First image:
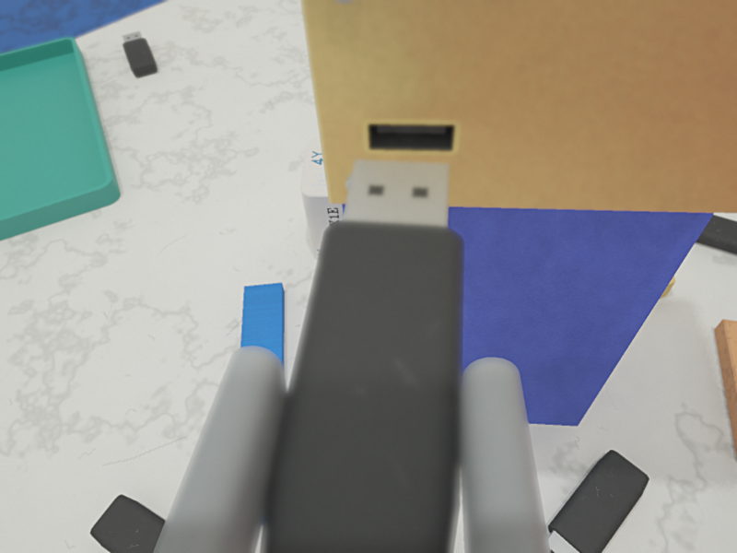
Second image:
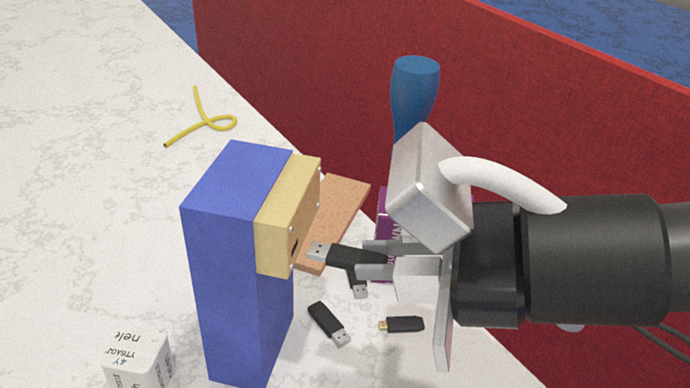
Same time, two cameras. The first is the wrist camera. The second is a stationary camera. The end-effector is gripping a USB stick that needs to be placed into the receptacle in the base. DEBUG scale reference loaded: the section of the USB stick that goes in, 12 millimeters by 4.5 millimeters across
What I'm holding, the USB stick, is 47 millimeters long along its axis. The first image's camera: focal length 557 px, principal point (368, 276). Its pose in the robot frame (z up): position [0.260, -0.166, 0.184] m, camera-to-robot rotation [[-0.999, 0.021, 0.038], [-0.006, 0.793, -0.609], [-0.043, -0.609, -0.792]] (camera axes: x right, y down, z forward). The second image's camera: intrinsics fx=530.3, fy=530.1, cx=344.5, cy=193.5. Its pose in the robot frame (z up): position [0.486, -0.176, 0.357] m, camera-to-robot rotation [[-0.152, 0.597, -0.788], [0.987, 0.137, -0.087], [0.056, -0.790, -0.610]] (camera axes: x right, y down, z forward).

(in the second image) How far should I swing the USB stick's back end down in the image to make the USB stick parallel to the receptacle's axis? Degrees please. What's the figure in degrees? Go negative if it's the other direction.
-1
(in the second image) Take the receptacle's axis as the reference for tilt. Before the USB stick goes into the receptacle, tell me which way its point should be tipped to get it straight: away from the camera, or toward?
Toward
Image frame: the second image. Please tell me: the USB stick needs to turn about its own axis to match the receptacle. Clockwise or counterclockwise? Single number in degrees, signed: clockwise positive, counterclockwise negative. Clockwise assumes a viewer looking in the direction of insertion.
0
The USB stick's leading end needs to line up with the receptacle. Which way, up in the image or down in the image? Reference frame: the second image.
Down
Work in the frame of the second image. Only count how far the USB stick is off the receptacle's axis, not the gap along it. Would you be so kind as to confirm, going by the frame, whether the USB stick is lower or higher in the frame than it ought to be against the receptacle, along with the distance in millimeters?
Higher, 0.8 mm
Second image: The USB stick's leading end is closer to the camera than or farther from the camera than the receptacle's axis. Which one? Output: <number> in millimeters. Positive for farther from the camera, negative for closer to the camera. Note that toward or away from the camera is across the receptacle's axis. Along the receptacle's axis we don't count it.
-2.0
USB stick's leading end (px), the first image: (401, 174)
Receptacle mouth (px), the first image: (410, 137)
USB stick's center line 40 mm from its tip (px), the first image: (363, 488)
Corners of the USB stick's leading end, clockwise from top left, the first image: (354, 158), (450, 162), (447, 189), (356, 184)
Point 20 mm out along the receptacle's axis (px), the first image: (405, 244)
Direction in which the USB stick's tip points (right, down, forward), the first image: [0.12, -0.78, 0.61]
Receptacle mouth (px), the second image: (294, 247)
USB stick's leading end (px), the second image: (309, 249)
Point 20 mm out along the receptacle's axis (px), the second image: (326, 254)
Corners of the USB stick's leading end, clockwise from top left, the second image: (312, 240), (312, 245), (306, 259), (306, 253)
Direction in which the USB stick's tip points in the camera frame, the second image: [-0.96, -0.19, 0.18]
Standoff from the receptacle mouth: 9.8 mm
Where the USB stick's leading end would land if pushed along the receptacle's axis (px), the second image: (294, 246)
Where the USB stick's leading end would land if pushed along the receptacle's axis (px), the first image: (404, 126)
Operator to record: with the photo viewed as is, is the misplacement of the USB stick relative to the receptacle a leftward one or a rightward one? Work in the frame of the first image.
Leftward
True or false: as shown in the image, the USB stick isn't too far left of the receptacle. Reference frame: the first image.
False
